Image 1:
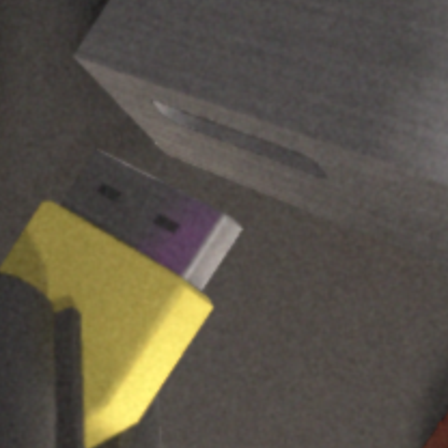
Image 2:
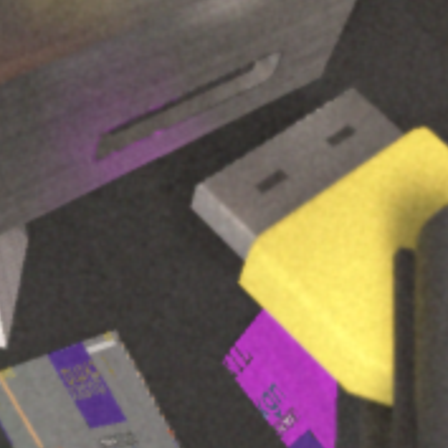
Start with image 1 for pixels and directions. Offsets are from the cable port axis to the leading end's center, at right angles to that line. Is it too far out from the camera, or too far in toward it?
Too far out from the camera, 2.8 mm.
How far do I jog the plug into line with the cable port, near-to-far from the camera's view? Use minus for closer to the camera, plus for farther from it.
-2.8 mm
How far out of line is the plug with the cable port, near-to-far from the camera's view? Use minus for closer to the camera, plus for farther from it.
+2.8 mm
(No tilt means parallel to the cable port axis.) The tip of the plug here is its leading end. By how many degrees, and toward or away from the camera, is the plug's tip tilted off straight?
4 degrees, toward the camera.
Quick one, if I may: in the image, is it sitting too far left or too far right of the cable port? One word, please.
left
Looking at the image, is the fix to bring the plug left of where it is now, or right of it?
The fix is to bring it right.
